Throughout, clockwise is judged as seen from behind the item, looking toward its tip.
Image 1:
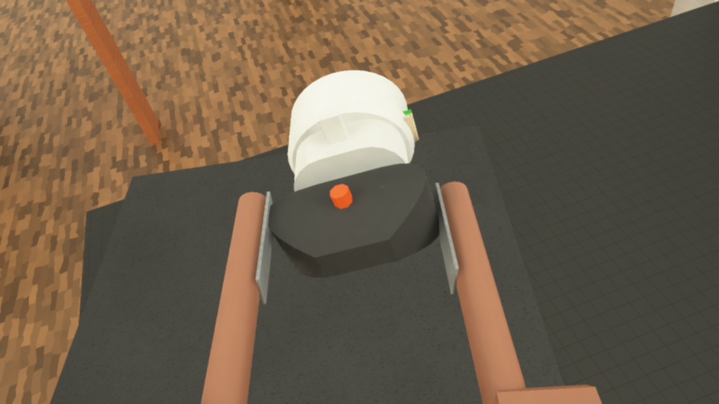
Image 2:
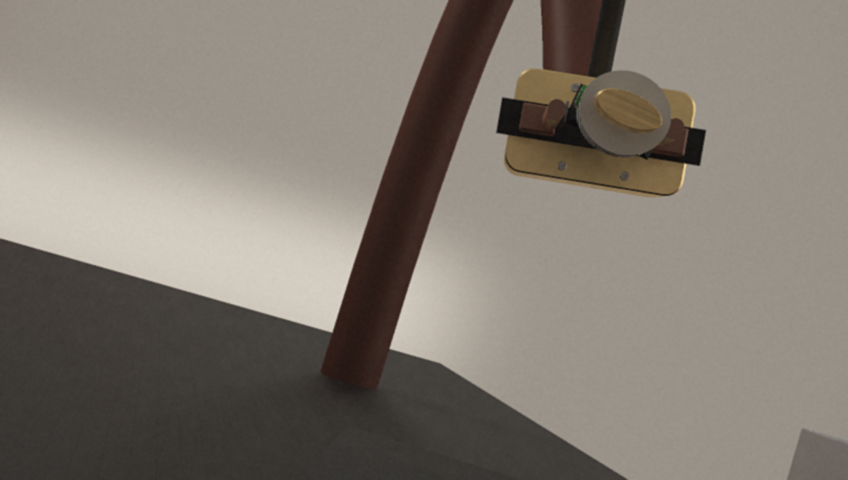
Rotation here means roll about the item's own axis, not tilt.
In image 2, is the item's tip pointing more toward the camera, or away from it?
Toward

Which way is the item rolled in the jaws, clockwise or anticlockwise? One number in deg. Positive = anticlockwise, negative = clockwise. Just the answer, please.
16

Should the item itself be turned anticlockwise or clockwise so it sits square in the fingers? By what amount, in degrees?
Clockwise, 16°
